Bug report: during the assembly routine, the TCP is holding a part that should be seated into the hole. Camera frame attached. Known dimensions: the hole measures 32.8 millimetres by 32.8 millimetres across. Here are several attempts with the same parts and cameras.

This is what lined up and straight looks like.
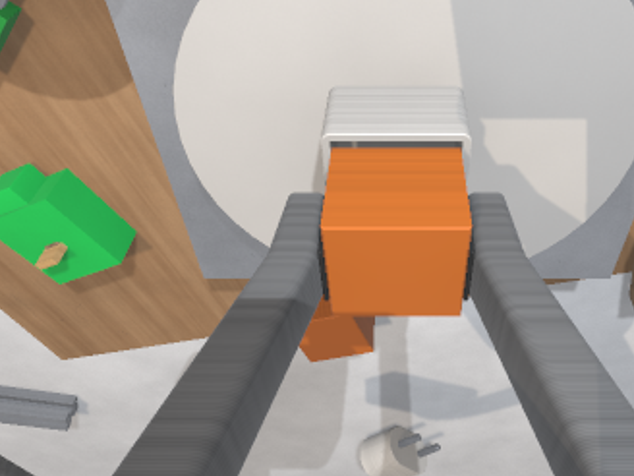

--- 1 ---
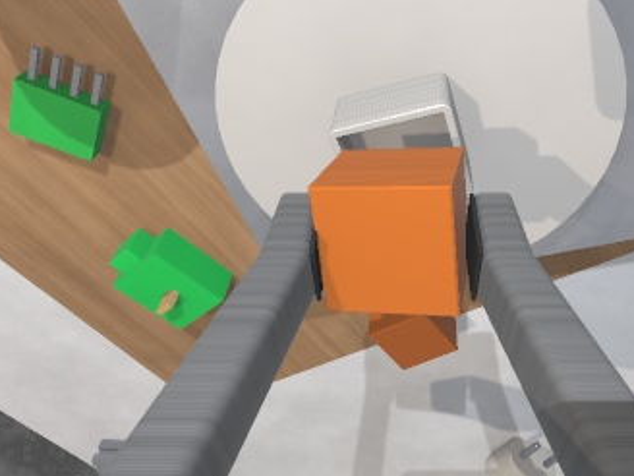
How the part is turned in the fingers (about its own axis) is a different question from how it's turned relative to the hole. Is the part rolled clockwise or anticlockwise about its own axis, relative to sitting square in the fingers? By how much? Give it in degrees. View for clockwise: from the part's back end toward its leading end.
anticlockwise, 5°
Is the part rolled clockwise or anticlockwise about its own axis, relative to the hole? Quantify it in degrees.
clockwise, 9°
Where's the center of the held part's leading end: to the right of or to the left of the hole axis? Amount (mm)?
right, 1.2 mm
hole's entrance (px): x=404, y=169
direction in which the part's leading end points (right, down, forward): [0.20, -0.34, 0.92]

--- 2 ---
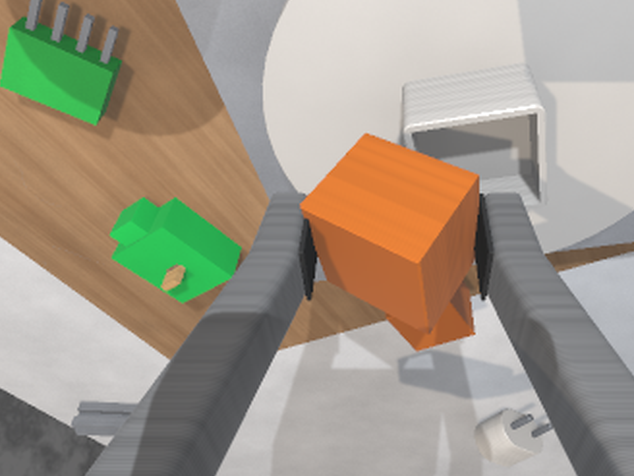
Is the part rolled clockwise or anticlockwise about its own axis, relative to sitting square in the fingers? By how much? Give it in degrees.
anticlockwise, 7°
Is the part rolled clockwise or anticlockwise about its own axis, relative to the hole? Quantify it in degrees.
clockwise, 7°
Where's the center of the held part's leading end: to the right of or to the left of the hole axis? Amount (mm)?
left, 15.2 mm
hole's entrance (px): x=479, y=170
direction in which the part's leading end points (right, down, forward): [0.53, -0.65, 0.54]

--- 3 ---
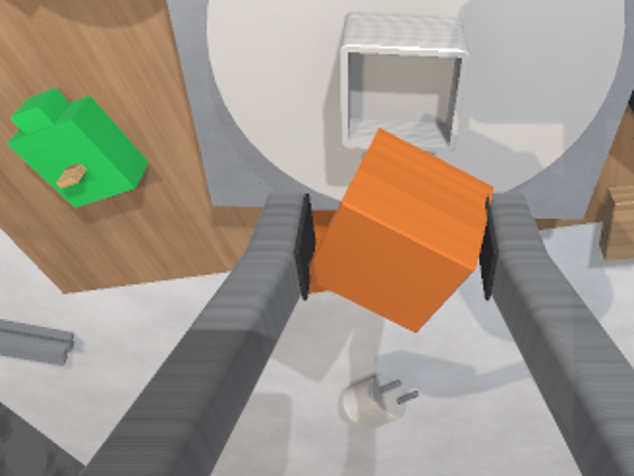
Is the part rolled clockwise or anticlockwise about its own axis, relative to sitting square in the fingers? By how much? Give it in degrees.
clockwise, 23°
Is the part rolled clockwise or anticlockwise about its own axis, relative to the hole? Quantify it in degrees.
clockwise, 20°
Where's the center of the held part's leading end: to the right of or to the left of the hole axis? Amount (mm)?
right, 2.4 mm
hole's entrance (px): x=401, y=103
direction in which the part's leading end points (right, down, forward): [0.27, -0.63, 0.73]

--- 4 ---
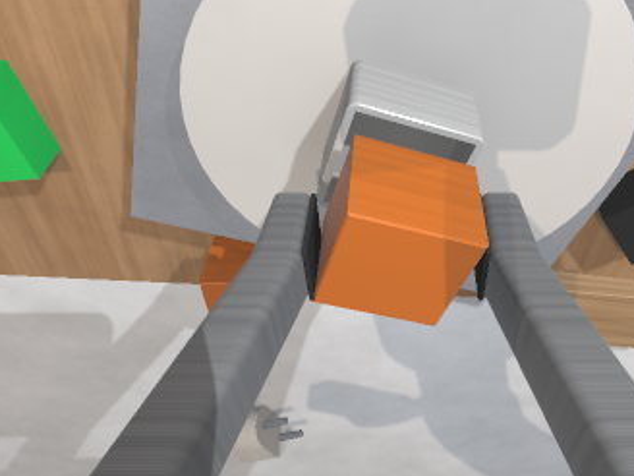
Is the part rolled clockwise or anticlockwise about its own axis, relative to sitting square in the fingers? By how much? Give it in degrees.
clockwise, 19°
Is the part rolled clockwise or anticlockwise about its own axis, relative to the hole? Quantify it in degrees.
0°
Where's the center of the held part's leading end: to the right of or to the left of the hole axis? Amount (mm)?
left, 0.2 mm
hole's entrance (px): x=396, y=174
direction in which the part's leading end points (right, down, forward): [0.00, -0.65, 0.76]

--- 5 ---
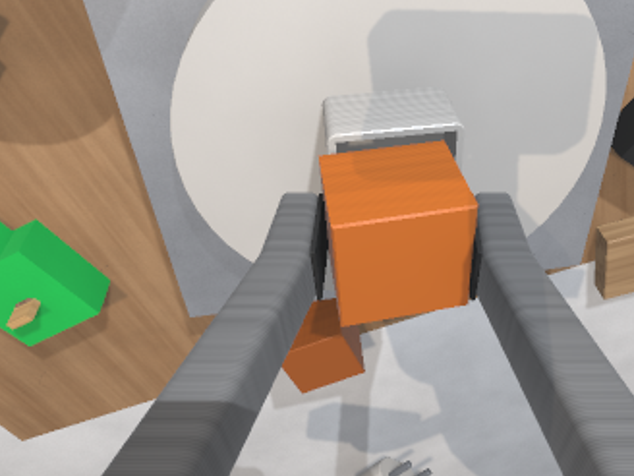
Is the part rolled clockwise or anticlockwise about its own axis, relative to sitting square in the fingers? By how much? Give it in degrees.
0°
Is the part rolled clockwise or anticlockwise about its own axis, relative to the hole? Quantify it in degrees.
0°
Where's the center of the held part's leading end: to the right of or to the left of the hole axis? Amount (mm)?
left, 4.6 mm
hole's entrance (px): x=397, y=185
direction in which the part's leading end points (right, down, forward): [-0.21, -0.56, 0.80]

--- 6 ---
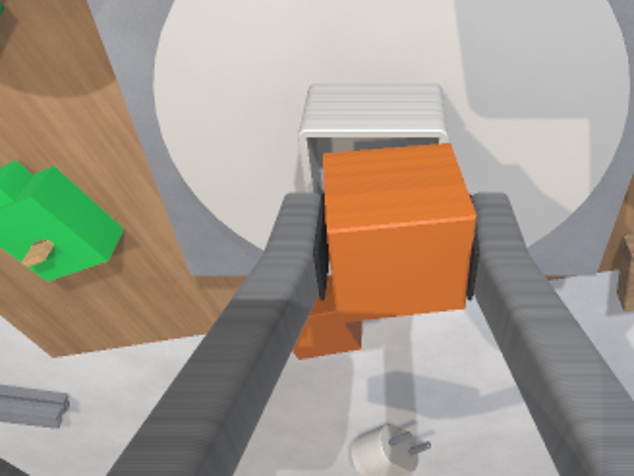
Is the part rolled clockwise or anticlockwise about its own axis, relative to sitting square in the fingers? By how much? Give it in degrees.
0°
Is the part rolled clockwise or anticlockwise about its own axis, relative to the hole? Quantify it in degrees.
0°
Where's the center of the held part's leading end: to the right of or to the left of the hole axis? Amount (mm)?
right, 3.6 mm
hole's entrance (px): x=374, y=186
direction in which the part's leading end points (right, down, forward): [-0.13, -0.62, 0.77]
